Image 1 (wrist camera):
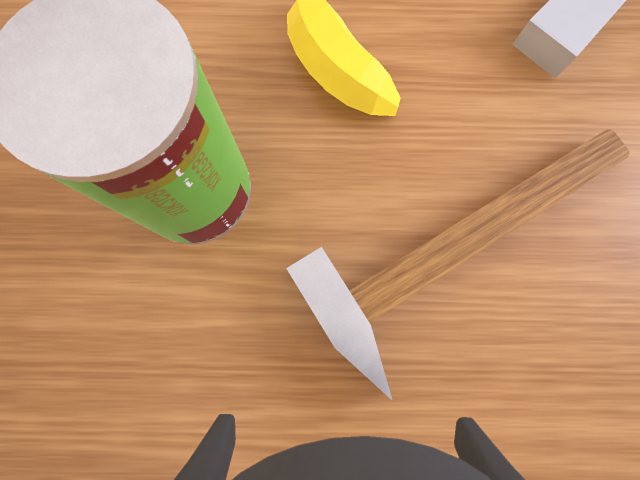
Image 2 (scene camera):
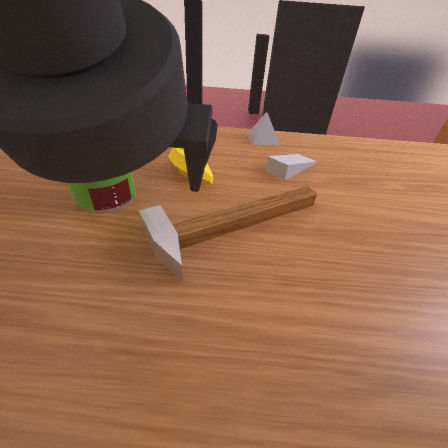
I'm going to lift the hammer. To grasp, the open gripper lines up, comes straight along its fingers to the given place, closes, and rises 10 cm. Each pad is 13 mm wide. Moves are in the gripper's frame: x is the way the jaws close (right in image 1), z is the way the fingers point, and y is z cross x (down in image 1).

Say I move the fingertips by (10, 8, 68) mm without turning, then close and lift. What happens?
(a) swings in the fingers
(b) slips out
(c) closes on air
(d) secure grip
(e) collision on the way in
c

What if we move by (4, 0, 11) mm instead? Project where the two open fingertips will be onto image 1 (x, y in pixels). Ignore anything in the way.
(253, 408) and (458, 411)

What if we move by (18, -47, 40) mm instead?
(295, 258) and (481, 261)
